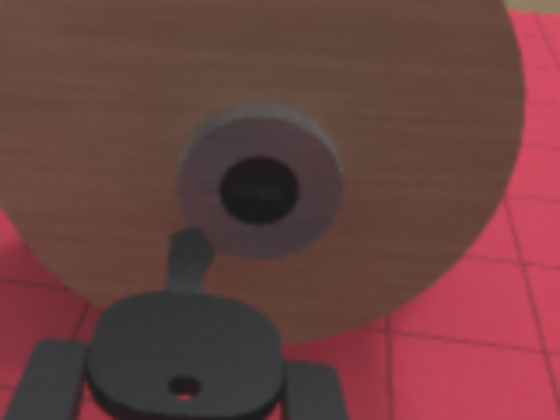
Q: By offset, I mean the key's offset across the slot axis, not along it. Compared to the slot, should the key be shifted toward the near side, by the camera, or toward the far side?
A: Toward the near side, 2.6 mm.
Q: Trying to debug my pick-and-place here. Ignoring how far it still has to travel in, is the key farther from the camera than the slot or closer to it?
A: Farther
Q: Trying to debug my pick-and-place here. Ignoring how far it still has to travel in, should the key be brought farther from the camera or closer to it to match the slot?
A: Closer
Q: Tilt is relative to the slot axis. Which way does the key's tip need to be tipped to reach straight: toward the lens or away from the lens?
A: Toward the lens, by 2°.
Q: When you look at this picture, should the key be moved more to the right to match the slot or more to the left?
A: right
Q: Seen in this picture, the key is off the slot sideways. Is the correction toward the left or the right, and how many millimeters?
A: Toward the right, 10.2 mm
